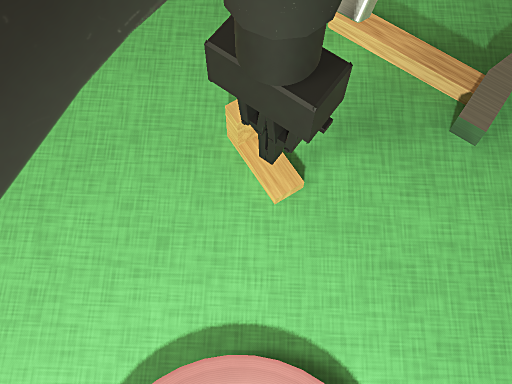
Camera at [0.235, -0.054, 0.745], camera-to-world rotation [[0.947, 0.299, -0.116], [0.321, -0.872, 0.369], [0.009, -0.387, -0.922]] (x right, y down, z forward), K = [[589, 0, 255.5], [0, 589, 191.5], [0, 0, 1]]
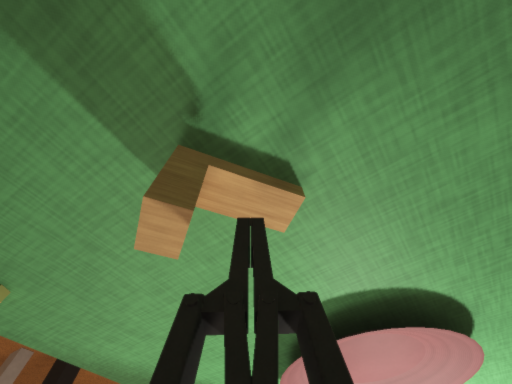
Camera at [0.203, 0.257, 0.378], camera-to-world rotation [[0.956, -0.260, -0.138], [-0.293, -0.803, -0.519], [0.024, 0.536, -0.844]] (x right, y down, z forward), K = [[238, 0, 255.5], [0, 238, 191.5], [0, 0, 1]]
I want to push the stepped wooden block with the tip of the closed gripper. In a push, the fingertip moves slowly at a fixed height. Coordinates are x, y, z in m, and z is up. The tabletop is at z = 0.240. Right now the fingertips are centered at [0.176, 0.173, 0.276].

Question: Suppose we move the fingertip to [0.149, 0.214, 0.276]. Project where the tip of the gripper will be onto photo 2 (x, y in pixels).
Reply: [171, 180]

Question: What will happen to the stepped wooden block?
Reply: It slides, and turns counterclockwise by about 20° (seen from above).
